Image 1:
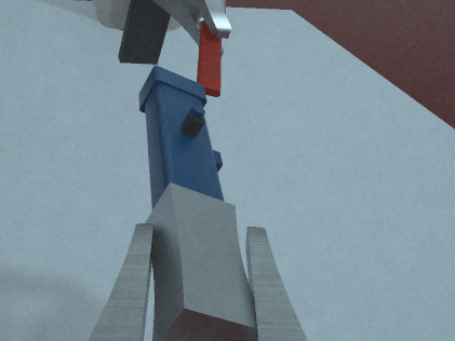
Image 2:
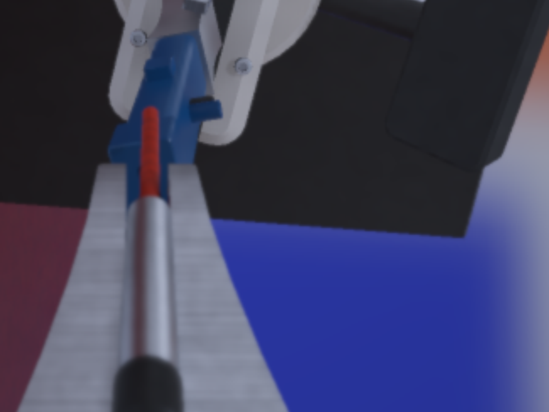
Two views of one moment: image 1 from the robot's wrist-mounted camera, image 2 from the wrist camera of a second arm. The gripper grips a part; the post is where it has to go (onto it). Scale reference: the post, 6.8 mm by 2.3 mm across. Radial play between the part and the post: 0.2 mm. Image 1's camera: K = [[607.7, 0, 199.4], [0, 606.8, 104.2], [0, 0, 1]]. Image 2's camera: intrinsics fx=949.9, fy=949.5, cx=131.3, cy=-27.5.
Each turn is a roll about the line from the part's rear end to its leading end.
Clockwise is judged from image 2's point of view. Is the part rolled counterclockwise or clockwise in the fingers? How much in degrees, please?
26 deg counterclockwise
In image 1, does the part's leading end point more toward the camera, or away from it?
away
